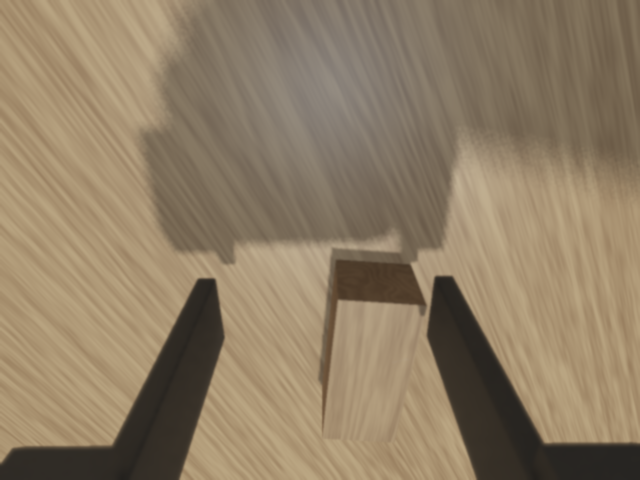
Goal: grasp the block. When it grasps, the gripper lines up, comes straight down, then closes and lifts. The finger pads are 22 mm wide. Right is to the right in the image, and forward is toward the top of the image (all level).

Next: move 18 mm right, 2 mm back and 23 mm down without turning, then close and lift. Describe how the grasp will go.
It's held firmly, and lifts cleanly.

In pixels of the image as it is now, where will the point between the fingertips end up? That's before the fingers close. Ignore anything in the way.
(378, 270)

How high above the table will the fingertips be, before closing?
10 mm
